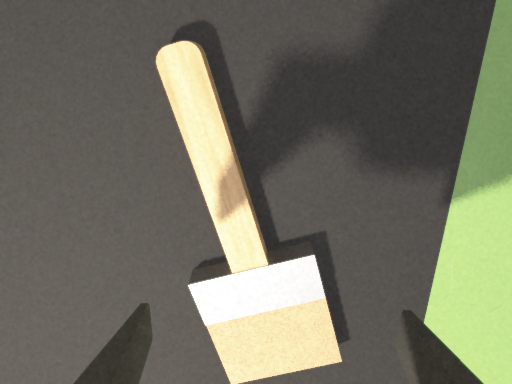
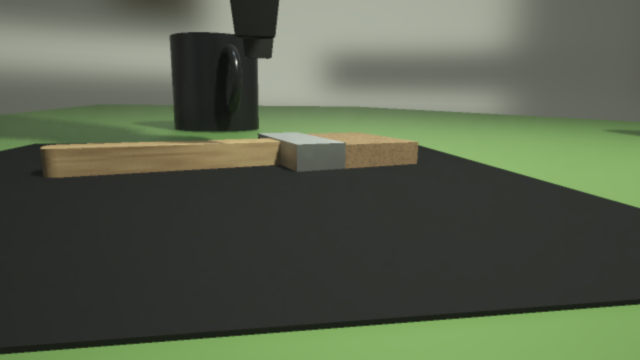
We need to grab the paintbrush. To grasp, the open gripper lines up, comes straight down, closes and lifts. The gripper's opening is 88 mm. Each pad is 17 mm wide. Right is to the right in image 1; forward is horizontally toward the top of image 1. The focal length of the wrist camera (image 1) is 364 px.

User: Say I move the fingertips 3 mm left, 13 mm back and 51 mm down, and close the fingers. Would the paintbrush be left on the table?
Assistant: No.
